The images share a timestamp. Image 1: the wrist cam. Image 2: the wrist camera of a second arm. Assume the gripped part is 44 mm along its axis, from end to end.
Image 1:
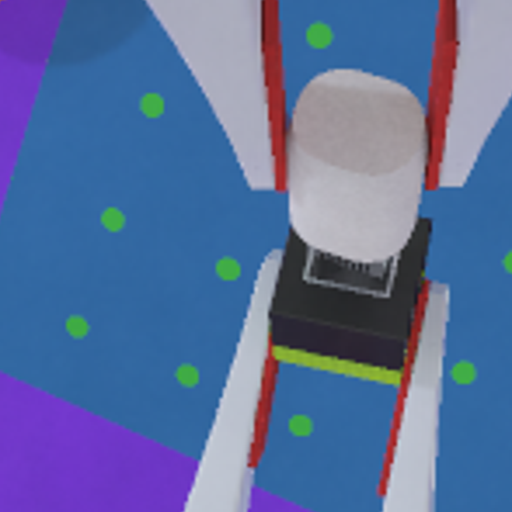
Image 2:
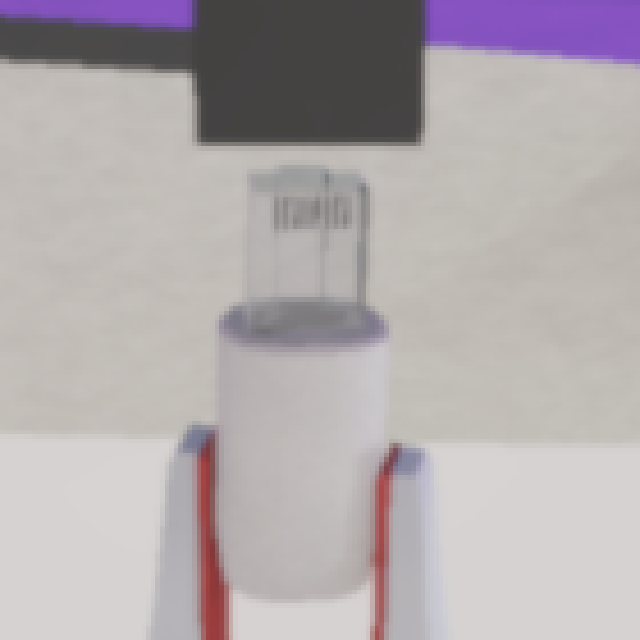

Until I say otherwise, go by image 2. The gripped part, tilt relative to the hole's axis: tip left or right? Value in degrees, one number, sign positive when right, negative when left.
1.2

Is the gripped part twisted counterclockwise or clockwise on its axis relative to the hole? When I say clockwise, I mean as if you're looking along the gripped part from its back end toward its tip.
Clockwise

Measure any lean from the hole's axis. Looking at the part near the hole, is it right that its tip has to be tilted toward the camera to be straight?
Yes

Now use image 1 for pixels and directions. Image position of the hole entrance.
x=351, y=264

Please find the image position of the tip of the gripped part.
x=351, y=247

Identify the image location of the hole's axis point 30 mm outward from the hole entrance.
x=353, y=182

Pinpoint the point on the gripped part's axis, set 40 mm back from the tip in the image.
x=357, y=136

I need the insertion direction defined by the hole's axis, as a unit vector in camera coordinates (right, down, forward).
[0.01, 0.26, 0.97]

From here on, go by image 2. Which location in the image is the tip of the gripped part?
x=307, y=180

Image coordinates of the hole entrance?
x=307, y=113

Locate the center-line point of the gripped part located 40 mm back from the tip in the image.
x=297, y=537

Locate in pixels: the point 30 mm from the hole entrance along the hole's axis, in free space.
x=305, y=389

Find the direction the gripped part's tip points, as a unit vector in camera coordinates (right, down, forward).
[0.02, -0.94, -0.35]

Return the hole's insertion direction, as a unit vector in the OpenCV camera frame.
[0.00, -0.92, -0.38]

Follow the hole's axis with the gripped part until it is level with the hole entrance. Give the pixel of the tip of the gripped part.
x=308, y=113

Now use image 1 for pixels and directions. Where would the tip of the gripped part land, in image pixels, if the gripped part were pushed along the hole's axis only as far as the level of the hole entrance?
x=350, y=264
